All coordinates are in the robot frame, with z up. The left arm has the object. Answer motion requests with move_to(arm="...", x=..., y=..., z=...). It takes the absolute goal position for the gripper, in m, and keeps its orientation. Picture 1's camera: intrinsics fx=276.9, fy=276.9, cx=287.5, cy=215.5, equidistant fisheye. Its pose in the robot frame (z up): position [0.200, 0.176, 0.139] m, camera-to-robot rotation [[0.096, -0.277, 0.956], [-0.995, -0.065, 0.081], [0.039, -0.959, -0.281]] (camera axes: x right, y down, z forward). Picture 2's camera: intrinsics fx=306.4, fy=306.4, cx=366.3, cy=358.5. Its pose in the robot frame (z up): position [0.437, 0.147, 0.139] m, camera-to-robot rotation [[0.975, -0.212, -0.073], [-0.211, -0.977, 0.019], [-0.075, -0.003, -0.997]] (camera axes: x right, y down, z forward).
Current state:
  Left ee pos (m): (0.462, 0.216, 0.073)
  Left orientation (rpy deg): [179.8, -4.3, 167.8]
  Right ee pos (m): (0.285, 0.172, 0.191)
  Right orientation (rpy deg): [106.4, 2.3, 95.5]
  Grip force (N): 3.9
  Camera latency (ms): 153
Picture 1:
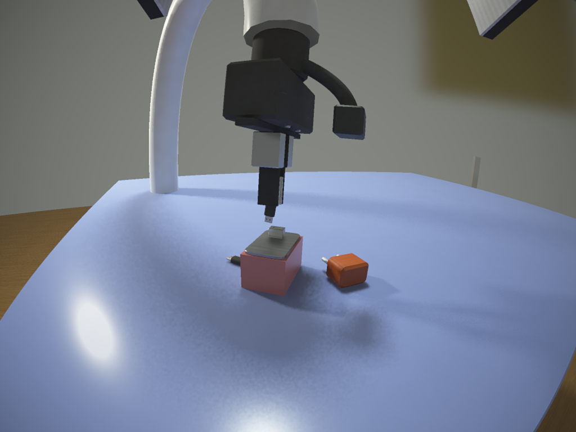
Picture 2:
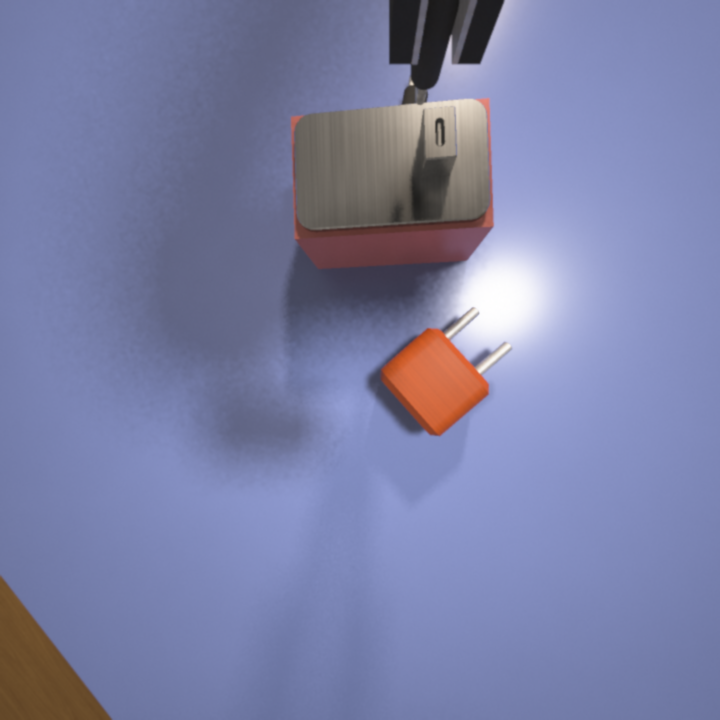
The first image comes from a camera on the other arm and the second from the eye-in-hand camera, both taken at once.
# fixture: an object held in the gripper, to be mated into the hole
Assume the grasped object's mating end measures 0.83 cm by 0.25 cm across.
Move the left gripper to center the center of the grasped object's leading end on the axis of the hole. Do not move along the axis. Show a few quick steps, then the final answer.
Now at (0.462, 0.216, 0.073)
Move by (0.005, -0.008, 0.000)
x: 0.462 + 0.005 = 0.467
y: 0.216 - 0.008 = 0.208
z: 0.073 + 0.000 = 0.073
So: move_to(arm="left", x=0.467, y=0.208, z=0.073)
